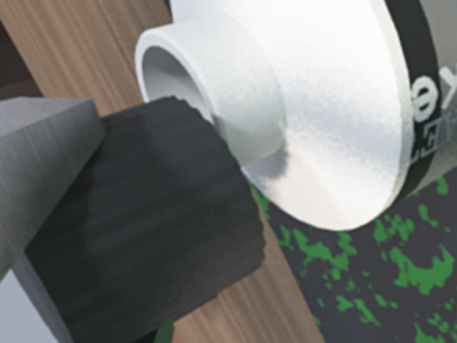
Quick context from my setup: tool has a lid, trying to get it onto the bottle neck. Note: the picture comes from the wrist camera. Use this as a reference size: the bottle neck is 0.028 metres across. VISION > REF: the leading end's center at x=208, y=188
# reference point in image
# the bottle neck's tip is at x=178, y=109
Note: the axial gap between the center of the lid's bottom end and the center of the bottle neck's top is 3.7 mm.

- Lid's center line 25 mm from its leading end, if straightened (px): x=56, y=259
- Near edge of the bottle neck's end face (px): x=207, y=92
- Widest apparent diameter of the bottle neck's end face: 158 px
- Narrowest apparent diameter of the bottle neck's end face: 60 px
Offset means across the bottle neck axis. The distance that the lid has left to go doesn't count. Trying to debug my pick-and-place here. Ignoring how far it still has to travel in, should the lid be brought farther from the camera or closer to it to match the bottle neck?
Farther
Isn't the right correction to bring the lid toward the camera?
No
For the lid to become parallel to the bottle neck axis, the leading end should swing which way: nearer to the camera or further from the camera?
Further
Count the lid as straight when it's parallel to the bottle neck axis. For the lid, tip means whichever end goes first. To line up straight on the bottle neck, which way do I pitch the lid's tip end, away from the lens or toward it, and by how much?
Away from the lens, 1.9°
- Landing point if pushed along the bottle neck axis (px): x=226, y=179
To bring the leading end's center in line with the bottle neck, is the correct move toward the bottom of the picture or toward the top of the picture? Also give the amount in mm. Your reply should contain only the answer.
Up, 14 mm
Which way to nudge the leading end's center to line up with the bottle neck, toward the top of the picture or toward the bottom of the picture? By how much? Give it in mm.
Up, 14 mm
